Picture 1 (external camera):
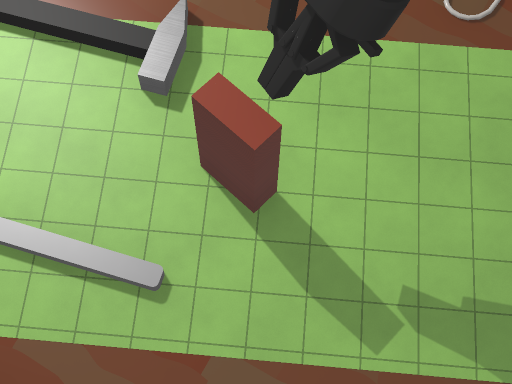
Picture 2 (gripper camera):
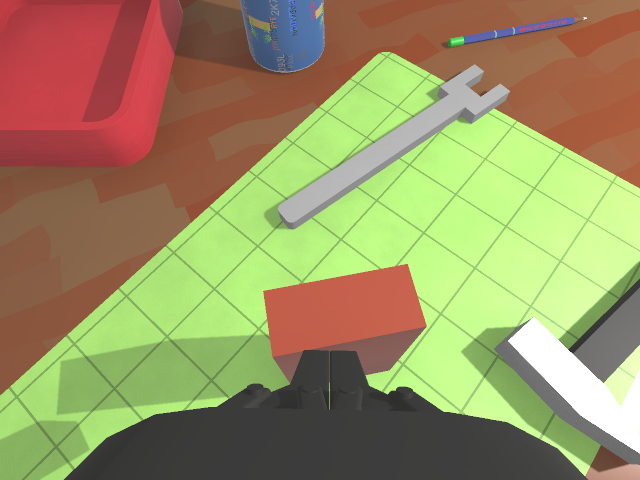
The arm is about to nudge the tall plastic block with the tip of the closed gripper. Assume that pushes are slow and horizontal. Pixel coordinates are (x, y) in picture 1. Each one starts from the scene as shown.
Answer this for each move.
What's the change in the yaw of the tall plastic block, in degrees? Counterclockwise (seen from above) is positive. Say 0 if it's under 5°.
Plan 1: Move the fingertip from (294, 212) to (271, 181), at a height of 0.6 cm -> 14
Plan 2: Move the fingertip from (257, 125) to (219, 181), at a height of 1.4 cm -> 38
